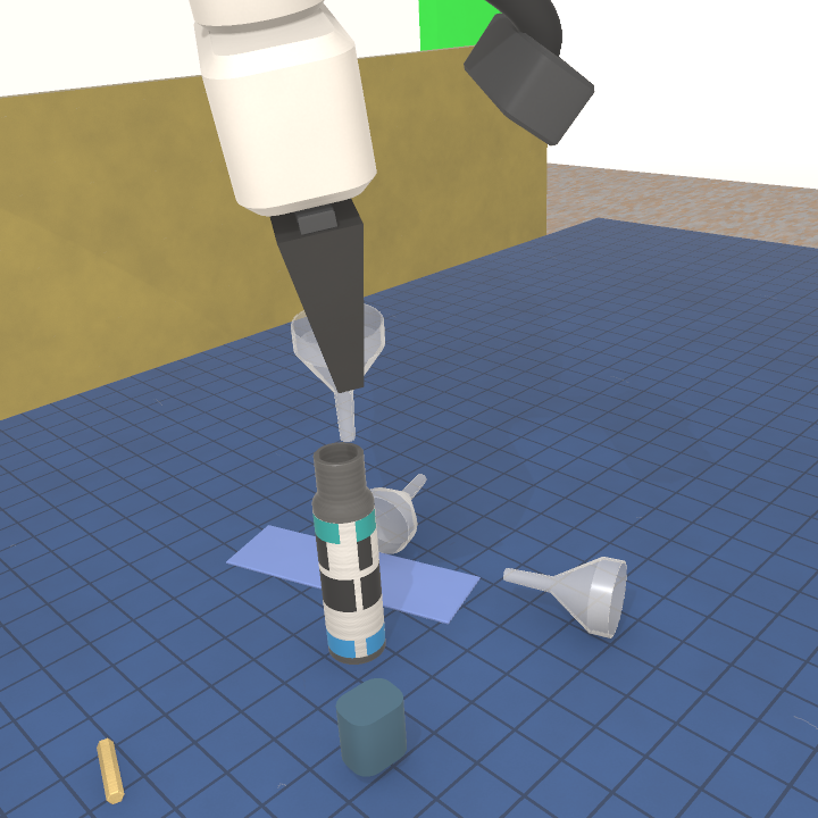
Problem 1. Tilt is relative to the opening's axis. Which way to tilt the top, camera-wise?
Away from the camera.

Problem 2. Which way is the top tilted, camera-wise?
Toward the camera.

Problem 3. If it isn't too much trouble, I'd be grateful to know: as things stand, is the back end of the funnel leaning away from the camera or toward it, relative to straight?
Toward

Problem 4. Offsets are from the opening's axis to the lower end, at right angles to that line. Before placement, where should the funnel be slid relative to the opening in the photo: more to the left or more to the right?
It should be slid more to the left.
